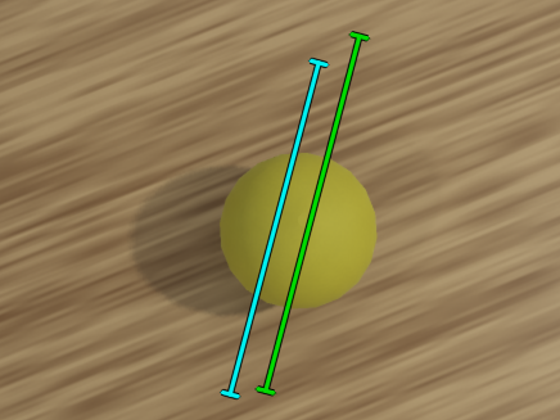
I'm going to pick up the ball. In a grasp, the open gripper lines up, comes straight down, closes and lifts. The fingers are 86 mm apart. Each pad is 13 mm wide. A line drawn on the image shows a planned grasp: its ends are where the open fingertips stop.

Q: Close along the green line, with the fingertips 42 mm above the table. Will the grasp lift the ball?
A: No
